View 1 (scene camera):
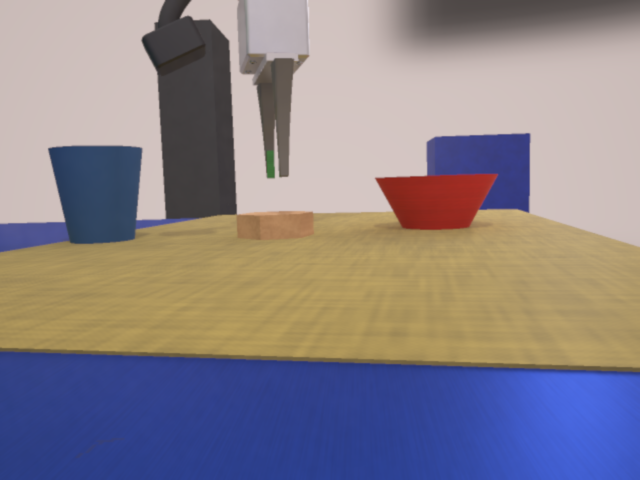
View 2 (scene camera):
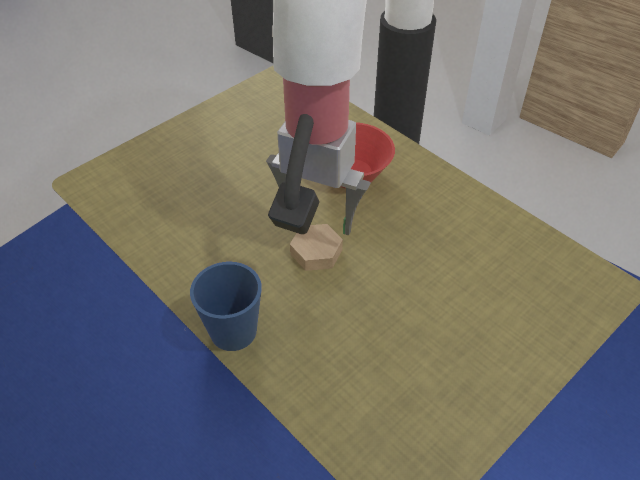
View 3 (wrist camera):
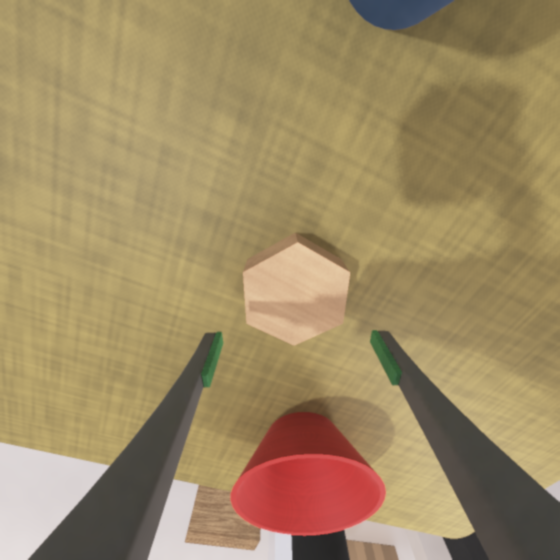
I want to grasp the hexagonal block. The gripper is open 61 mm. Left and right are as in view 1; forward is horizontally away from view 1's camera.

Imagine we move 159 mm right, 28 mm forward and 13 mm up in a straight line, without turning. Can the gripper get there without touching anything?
Yes.
